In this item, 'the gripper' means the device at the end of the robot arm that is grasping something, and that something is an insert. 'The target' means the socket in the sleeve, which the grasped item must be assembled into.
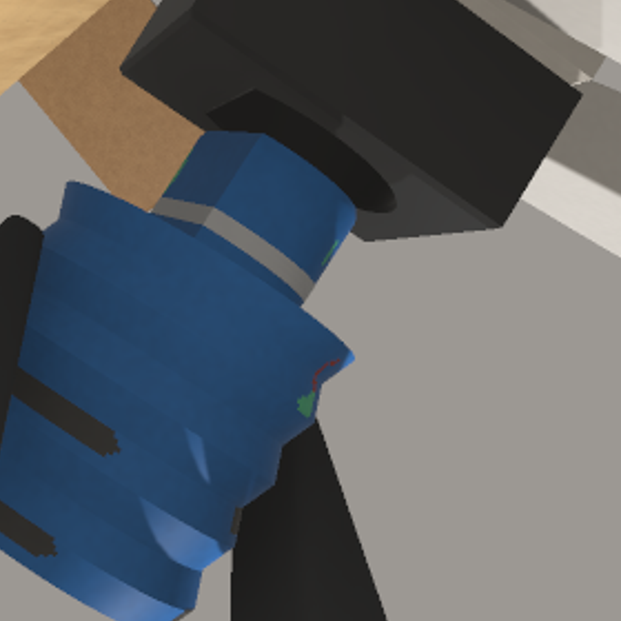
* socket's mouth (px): (290, 145)
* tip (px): (275, 162)
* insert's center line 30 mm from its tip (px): (38, 530)
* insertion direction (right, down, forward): [0.53, -0.85, 0.06]
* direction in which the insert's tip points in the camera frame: [0.54, -0.84, 0.02]
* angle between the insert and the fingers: 56°
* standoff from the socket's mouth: 0.05 cm
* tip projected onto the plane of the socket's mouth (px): (279, 156)
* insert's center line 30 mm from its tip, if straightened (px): (43, 535)

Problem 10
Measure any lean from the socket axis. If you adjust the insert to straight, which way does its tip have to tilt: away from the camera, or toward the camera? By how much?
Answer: Away from the camera, 3 degrees

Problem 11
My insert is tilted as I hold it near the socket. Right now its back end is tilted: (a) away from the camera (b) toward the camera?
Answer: a

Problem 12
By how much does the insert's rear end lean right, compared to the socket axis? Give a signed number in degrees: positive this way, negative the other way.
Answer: -1

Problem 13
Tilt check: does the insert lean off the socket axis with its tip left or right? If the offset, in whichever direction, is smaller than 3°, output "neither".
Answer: neither

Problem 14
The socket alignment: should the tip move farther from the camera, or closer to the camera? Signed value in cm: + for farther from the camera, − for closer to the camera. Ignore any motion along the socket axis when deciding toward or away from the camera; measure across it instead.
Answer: -0.43

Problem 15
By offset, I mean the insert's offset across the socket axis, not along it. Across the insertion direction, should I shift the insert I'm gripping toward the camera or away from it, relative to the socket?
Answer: I should shift it toward the camera.

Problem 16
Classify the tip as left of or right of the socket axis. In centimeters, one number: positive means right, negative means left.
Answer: -0.02

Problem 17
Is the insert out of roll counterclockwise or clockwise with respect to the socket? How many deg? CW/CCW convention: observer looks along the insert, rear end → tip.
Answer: clockwise, 9°
